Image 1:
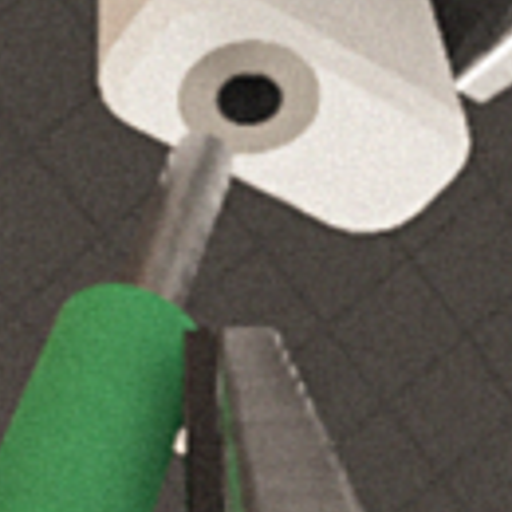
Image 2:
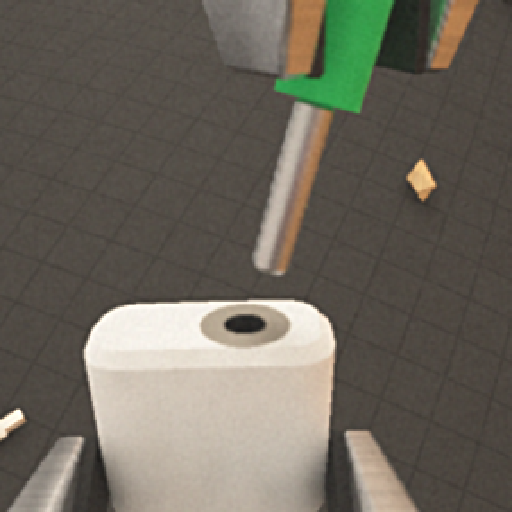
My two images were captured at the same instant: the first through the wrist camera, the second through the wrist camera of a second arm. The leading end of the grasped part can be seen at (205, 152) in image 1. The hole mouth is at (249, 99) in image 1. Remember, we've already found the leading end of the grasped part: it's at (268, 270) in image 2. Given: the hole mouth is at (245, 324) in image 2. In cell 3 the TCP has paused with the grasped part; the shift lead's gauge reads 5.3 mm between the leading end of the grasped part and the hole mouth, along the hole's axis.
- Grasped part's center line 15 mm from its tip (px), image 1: (144, 307)
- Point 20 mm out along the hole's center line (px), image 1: (274, 314)
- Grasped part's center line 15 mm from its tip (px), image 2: (308, 129)
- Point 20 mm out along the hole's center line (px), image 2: (241, 134)
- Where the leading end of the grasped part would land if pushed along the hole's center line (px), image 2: (268, 315)
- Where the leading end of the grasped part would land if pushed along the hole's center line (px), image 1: (201, 102)
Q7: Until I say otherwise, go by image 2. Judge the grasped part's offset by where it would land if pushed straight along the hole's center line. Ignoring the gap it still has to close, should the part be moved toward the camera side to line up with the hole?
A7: Yes
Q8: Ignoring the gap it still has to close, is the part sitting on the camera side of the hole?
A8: No
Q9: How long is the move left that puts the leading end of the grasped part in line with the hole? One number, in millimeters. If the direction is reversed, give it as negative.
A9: 2.5
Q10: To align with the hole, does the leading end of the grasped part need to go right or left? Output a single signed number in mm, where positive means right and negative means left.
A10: -2.5
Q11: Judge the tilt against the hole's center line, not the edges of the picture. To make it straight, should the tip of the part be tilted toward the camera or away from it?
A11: The tip should be tilted 6.8° away from the camera.
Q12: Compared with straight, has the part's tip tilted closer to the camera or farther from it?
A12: Closer to the camera.
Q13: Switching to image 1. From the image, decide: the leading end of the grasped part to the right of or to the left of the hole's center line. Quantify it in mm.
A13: 3.2 mm left
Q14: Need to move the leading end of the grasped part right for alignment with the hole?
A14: Yes
